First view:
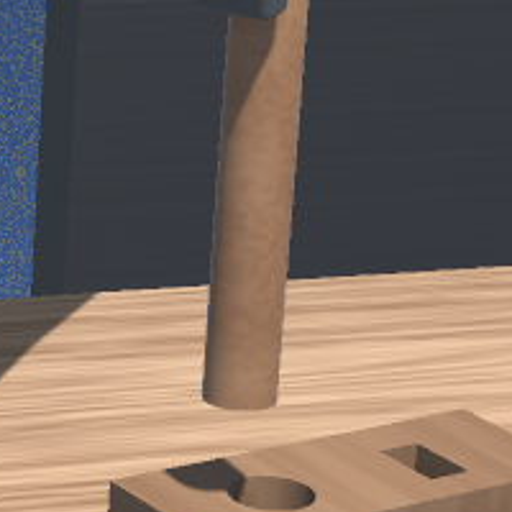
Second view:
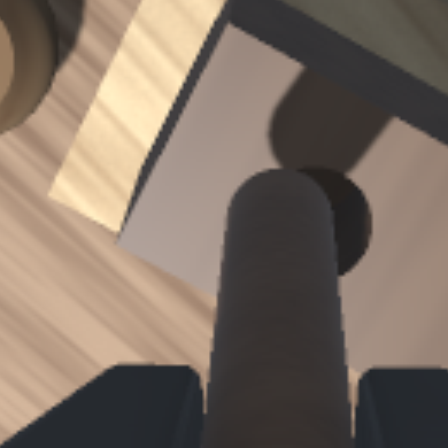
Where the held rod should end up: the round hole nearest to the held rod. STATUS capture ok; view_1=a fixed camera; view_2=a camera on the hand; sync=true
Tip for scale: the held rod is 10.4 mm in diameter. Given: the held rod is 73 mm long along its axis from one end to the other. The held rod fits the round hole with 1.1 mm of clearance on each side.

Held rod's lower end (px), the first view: (239, 397)
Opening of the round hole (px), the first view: (271, 493)
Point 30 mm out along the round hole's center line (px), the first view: (287, 290)
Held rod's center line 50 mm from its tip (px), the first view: (265, 46)
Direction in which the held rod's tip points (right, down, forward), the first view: [-0.06, 0.96, 0.29]
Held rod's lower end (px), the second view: (279, 221)
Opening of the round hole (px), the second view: (313, 226)
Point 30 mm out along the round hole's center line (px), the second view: (317, 314)
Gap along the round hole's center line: 14.4 mm
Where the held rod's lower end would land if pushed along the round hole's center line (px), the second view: (280, 185)
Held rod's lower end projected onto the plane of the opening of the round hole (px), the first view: (232, 494)
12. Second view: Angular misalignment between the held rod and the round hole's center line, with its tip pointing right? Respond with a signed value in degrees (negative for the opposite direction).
0
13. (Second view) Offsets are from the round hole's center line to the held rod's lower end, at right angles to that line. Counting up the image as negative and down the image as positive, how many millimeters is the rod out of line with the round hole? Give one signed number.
-4.3 mm
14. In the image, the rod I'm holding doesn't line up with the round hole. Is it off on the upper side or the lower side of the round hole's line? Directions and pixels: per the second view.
upper
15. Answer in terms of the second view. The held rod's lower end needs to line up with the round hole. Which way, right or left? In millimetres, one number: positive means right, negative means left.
3.6
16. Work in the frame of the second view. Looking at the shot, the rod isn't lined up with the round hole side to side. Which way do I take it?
Right
